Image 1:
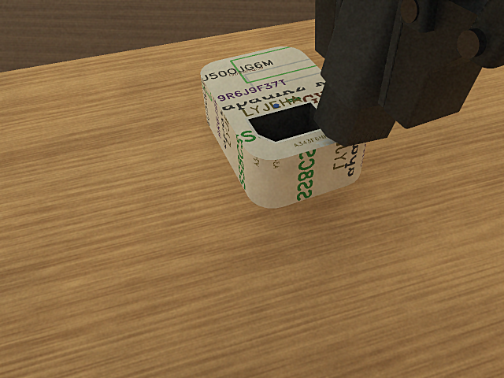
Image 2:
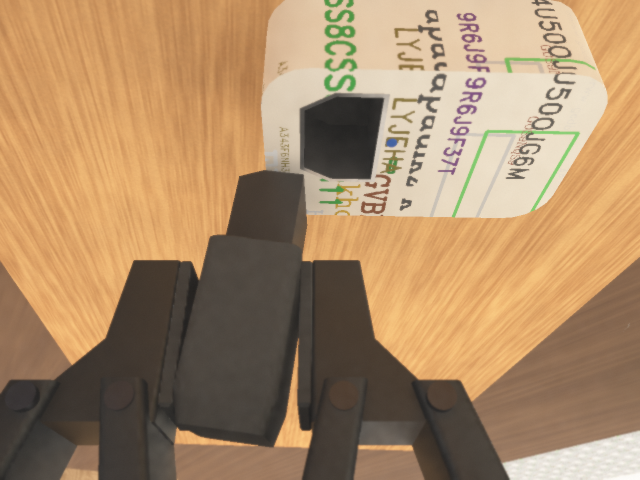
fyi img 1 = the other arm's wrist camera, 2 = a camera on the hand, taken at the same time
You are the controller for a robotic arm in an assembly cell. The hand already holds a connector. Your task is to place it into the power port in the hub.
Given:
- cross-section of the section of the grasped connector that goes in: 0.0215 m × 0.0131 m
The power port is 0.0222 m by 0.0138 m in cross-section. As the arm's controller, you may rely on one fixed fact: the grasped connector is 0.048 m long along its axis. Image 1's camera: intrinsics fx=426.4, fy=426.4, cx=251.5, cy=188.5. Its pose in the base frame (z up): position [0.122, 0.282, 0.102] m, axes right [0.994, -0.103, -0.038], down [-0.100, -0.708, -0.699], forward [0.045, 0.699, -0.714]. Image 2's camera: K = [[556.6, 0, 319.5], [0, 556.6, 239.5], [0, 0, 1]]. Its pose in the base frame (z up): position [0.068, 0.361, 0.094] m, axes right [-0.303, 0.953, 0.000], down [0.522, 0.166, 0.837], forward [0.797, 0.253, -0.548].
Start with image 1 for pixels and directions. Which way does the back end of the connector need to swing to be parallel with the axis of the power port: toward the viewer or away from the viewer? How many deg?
Away, 2°
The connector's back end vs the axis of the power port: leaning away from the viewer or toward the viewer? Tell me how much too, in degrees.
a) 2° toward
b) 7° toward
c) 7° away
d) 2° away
a
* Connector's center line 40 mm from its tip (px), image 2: (237,389)
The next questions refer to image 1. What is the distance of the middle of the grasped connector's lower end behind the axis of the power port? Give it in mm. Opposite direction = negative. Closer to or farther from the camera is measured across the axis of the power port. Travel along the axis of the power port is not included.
-3
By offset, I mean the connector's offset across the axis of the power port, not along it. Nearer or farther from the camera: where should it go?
farther
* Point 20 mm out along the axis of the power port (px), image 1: (290,64)
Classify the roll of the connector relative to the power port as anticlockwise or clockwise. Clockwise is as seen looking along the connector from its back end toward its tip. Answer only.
Anticlockwise
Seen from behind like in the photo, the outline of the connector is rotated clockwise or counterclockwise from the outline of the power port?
counterclockwise
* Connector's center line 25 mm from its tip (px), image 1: (386,54)
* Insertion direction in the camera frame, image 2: [0.00, -0.84, 0.55]
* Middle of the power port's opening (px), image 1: (288,122)
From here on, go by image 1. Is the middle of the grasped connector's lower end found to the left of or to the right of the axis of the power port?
Right
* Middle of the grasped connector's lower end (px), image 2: (275,197)
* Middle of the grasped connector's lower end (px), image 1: (354,128)
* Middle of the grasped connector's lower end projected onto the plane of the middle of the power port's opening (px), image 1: (353,133)
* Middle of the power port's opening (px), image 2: (340,141)
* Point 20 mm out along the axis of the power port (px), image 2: (343,228)
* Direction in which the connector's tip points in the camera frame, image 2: [0.13, -0.90, 0.42]
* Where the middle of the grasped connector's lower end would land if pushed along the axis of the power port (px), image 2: (275,190)
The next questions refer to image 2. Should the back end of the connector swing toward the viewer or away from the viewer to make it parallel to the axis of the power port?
Toward
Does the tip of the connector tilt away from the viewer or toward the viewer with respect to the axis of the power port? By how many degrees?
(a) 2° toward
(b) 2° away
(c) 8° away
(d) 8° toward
d
